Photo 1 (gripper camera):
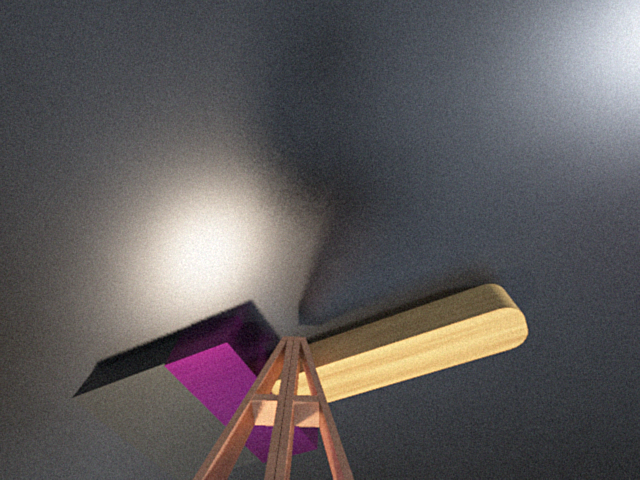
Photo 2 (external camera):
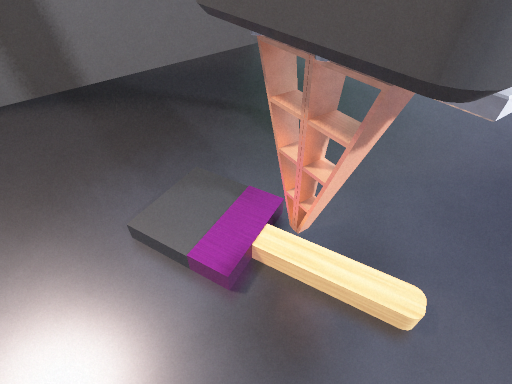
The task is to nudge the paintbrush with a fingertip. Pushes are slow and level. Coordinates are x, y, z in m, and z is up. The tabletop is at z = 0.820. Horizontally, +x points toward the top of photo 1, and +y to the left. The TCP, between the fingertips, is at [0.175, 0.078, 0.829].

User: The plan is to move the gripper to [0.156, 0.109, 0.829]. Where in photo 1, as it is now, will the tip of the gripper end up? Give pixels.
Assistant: [213, 381]

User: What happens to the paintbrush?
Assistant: It slides, and turns counterclockwise by about 10° (seen from above).

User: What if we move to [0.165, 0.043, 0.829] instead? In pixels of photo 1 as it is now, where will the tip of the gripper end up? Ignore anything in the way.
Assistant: [394, 367]

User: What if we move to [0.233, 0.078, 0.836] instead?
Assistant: [282, 188]

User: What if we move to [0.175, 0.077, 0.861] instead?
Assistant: [286, 442]
